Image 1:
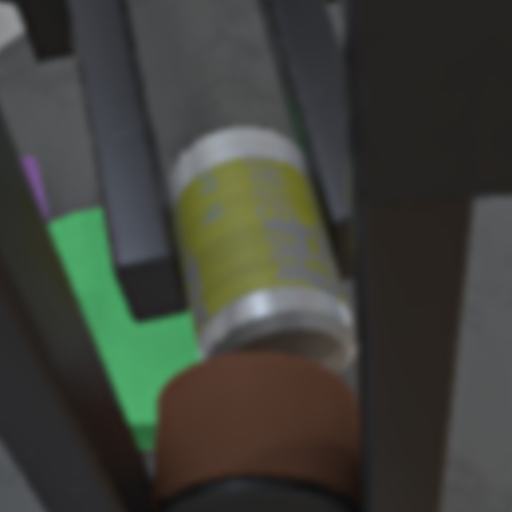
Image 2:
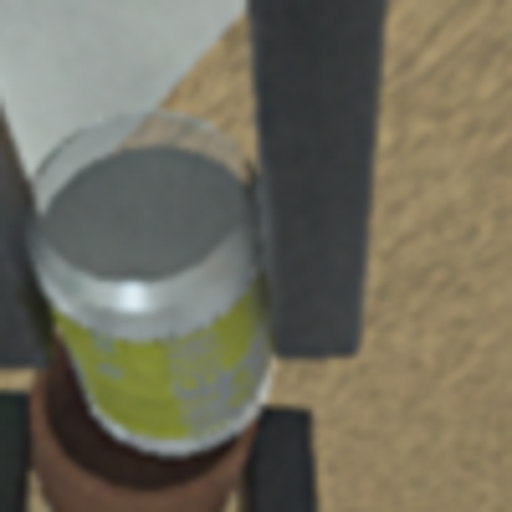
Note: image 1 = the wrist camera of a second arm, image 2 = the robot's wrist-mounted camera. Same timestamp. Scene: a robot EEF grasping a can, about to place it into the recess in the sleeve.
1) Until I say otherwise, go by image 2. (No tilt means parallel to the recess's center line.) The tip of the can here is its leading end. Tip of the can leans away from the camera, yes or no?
Yes
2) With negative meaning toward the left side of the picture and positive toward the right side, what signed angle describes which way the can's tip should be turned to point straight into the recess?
-11°
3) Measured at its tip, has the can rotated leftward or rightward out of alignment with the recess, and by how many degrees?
Rightward, 11°
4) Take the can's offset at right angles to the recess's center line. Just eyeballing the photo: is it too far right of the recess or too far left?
It's too far right.
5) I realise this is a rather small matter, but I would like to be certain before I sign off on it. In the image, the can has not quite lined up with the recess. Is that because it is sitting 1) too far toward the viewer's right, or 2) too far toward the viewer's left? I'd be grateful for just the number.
1
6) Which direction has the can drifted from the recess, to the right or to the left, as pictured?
It has drifted to the right.
